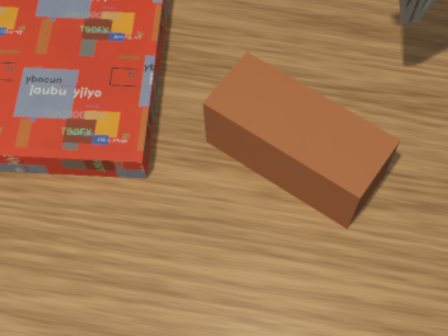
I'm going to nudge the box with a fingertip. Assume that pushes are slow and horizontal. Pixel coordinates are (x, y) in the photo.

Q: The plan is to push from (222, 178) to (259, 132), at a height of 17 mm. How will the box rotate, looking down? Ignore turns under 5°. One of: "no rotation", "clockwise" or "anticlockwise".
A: clockwise
